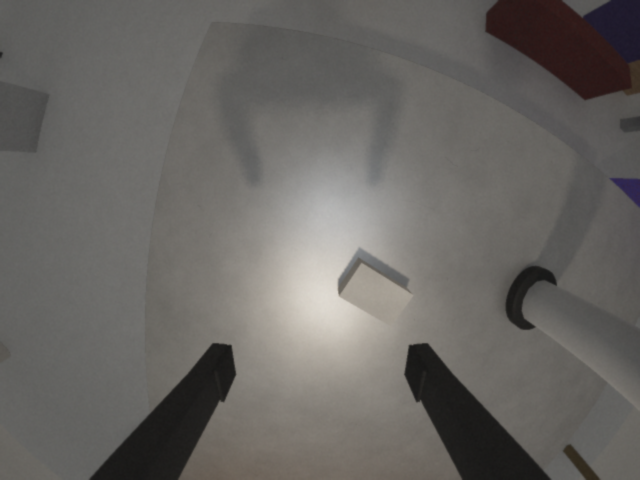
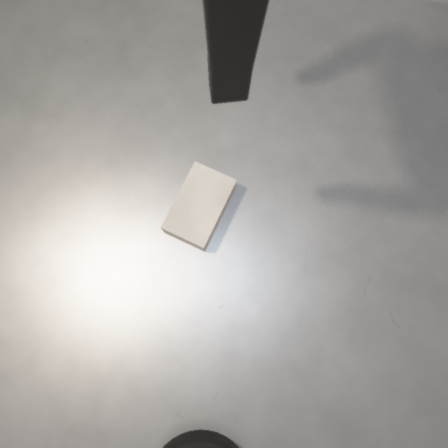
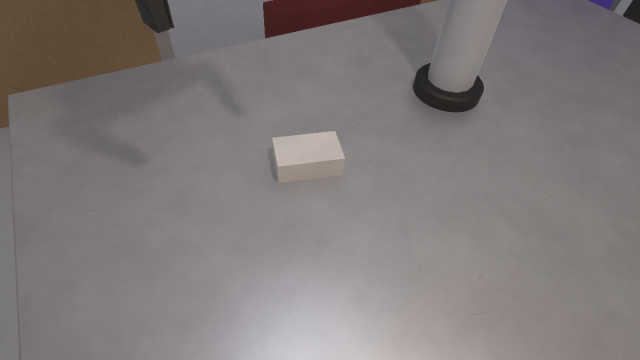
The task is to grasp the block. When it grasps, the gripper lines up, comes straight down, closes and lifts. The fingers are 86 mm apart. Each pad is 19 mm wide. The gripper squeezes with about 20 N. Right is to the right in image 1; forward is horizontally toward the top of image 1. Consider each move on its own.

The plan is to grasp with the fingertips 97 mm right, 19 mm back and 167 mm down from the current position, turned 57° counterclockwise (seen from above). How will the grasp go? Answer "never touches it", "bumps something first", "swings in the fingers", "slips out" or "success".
bumps something first

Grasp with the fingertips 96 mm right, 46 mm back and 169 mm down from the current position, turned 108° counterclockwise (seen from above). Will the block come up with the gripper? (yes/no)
no

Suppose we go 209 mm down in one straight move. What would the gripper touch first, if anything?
The block

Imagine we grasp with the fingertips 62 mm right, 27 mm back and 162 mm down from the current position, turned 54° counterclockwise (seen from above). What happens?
It's held firmly, and lifts cleanly.

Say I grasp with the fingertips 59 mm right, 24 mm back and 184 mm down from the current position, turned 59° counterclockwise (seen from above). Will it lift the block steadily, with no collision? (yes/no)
no

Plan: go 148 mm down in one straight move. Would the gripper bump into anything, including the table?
No

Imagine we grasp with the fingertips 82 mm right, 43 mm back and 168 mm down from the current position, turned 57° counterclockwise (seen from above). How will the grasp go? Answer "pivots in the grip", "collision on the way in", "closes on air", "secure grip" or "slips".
secure grip

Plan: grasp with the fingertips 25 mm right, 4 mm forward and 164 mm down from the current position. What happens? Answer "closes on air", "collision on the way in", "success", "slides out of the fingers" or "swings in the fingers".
collision on the way in

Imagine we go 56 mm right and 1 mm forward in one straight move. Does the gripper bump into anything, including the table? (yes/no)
no

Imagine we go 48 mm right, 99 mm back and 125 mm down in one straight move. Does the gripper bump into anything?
No.
